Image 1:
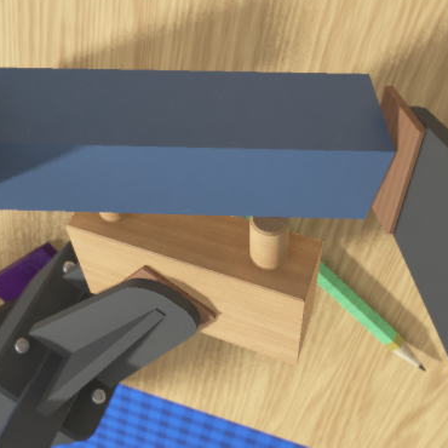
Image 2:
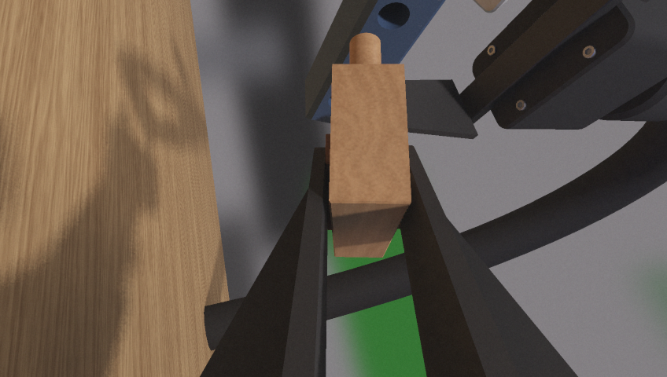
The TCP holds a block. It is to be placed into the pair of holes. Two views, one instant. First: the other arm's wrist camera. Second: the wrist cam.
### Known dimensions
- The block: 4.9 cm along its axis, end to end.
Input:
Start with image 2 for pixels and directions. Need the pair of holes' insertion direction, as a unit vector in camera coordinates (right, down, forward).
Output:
[-0.03, -0.89, 0.46]

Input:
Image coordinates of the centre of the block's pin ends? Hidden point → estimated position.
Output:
(361, 84)

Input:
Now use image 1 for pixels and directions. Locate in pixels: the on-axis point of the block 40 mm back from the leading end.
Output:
(195, 285)

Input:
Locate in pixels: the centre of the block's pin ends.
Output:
(183, 194)

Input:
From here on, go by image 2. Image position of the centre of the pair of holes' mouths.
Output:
(363, 64)

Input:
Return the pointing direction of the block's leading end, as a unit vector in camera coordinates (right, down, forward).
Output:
[0.02, -0.94, 0.35]

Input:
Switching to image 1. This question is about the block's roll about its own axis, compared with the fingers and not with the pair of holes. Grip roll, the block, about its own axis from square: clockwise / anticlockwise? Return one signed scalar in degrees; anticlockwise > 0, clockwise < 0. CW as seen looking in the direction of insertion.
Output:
0

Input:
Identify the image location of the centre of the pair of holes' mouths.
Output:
(182, 173)

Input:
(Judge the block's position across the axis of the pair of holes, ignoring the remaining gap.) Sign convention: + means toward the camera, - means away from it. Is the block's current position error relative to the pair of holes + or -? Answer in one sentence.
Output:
The error is -.

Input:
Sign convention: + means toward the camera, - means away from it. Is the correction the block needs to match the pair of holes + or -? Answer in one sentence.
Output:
The correction is +.

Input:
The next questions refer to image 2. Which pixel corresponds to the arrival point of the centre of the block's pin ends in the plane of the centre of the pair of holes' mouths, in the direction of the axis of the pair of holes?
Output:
(359, 64)

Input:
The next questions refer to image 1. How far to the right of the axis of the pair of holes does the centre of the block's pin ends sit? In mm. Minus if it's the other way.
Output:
+0.6

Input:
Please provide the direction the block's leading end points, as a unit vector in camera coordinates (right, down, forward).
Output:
[-0.14, -0.66, -0.73]

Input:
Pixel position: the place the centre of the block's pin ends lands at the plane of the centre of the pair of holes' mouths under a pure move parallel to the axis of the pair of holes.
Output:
(185, 169)

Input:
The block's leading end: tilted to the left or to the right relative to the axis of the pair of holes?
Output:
Left

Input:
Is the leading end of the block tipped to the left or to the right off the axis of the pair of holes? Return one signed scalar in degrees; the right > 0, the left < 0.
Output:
-8

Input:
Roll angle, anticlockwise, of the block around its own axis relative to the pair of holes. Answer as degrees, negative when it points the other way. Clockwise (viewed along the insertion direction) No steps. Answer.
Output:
+23

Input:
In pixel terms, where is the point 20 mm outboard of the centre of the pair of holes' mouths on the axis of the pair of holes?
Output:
(178, 228)
